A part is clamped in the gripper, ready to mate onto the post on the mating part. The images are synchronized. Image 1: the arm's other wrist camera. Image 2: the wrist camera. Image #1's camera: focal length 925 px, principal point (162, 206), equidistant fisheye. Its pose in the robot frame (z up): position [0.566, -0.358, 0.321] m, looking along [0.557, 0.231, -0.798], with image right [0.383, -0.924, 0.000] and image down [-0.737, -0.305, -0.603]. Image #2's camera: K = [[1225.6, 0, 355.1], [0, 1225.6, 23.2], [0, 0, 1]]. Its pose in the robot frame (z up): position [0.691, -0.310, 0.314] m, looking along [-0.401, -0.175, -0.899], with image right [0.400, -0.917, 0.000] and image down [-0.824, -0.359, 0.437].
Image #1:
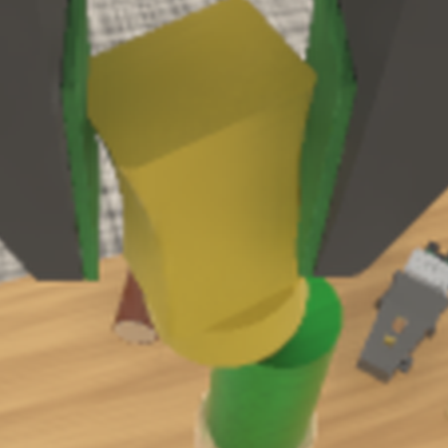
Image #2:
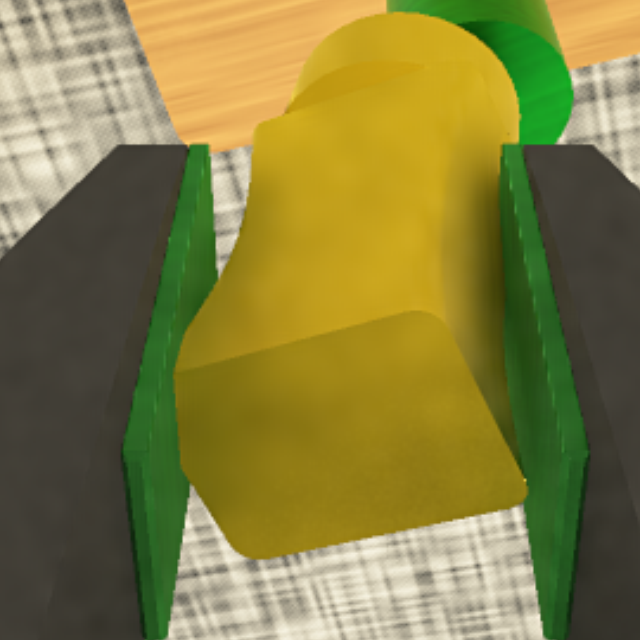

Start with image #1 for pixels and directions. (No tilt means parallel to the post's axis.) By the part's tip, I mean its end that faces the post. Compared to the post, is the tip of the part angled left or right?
Right.
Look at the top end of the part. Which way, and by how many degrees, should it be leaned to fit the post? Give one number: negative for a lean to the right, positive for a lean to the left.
-8°
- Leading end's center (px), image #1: (227, 297)
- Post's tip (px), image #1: (280, 312)
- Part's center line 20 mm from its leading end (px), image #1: (213, 218)
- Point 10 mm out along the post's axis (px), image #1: (288, 276)
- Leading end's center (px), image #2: (405, 113)
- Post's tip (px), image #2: (482, 101)
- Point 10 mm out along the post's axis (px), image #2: (491, 152)
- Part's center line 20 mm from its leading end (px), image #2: (380, 225)
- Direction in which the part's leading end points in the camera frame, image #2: [0.15, -0.43, 0.89]
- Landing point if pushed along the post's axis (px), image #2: (404, 96)
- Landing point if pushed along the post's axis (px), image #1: (226, 309)
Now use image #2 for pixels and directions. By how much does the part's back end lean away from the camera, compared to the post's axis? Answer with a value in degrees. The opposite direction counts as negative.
-1
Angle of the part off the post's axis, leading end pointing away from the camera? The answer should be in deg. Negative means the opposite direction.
1
